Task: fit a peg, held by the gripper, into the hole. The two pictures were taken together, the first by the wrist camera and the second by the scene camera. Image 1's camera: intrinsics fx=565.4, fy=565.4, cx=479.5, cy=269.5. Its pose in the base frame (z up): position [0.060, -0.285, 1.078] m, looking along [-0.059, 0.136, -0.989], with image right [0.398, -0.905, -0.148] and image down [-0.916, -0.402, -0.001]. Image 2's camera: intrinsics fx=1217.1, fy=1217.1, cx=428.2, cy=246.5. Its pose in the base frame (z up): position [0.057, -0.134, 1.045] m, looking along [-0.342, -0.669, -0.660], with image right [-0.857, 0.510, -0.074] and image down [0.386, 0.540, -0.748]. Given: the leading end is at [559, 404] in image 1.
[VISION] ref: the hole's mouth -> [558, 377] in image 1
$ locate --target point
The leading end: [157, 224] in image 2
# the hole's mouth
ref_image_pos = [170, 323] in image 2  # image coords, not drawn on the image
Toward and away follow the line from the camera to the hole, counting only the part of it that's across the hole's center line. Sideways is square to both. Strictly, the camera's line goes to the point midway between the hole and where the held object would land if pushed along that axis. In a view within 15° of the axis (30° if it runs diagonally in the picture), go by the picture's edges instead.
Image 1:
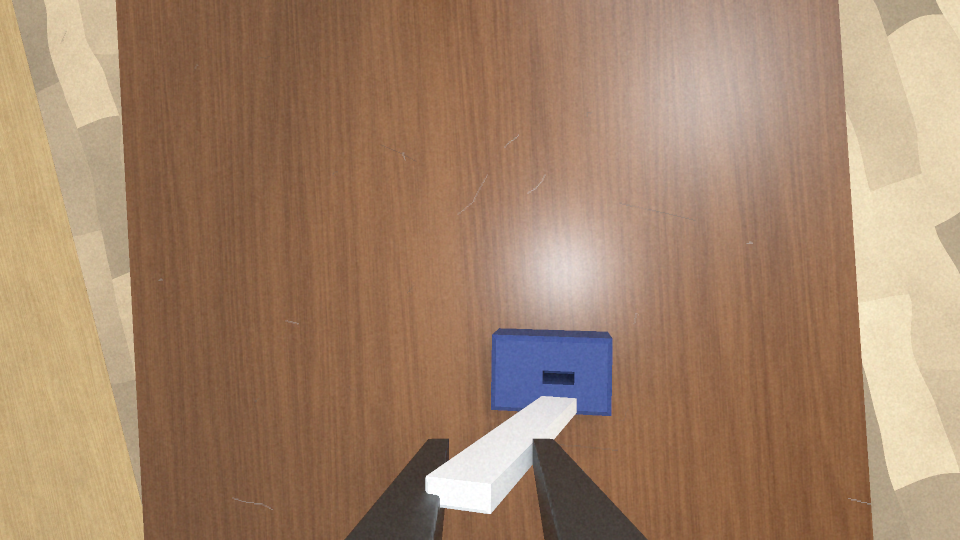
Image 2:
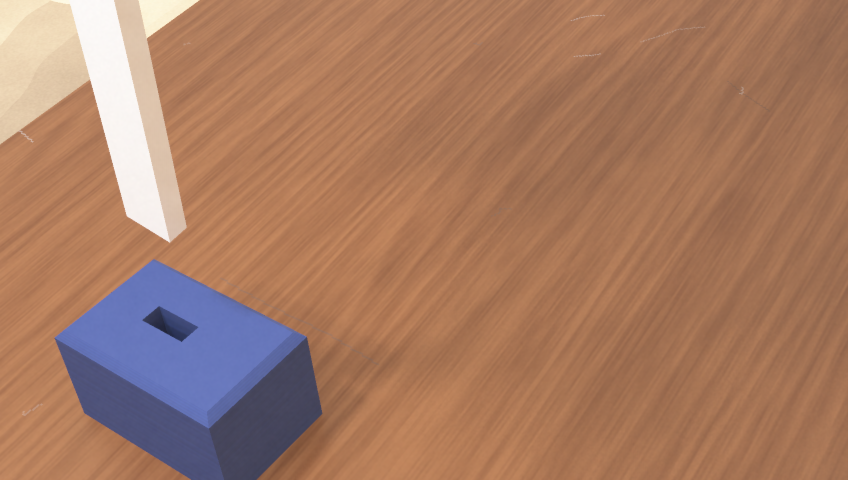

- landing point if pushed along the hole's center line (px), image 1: [559, 389]
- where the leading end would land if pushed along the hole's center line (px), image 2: [182, 310]
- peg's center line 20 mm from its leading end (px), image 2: [137, 141]

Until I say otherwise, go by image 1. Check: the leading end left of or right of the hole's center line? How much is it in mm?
0.5 mm right
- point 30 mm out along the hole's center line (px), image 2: [131, 194]

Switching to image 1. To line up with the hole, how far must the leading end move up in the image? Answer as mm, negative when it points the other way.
3.7

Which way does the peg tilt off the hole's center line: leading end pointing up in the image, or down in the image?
down

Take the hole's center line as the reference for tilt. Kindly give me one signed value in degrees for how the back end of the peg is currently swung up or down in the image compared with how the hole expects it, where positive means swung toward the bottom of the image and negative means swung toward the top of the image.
-4.2°
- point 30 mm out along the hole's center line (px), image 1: [557, 398]
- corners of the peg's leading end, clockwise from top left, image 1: [544, 398], [574, 400], [574, 410], [544, 407]
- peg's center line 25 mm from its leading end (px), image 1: [542, 419]
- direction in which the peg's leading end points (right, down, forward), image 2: [-0.01, 0.64, 0.77]

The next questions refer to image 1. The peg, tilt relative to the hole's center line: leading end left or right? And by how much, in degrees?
9.2 degrees right

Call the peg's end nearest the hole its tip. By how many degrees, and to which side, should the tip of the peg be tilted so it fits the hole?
9.2° to the left
